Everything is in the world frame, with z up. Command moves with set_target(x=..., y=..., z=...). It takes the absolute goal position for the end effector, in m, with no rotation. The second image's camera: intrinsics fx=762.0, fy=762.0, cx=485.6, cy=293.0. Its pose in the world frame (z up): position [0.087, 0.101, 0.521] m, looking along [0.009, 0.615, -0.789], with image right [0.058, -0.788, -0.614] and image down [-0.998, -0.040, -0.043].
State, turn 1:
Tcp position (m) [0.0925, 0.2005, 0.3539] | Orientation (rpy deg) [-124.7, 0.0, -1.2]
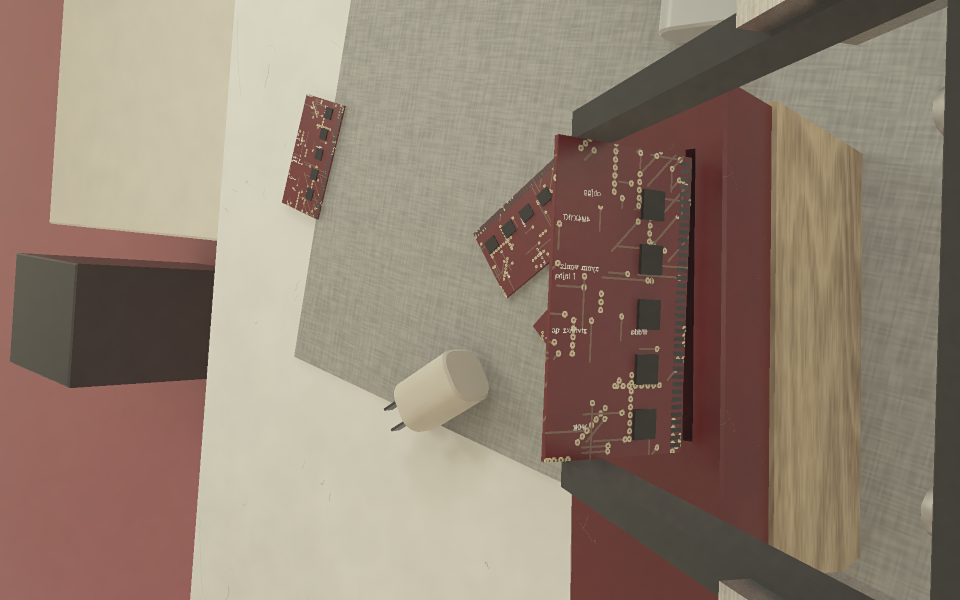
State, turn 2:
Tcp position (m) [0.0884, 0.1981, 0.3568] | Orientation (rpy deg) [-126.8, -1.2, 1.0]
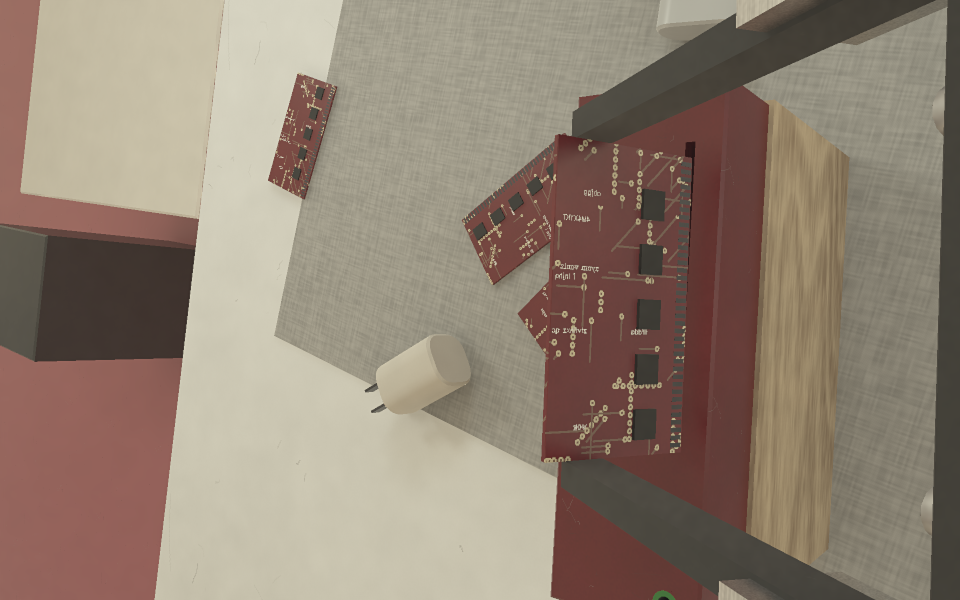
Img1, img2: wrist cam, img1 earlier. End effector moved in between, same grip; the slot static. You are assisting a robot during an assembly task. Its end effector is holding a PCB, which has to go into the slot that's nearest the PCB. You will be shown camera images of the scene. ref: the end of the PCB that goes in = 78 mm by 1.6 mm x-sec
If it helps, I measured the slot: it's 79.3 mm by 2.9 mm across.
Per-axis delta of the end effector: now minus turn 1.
[-0.0041, -0.0024, 0.0029]
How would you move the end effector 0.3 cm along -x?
set_target(x=0.0854, y=0.1981, z=0.3568)
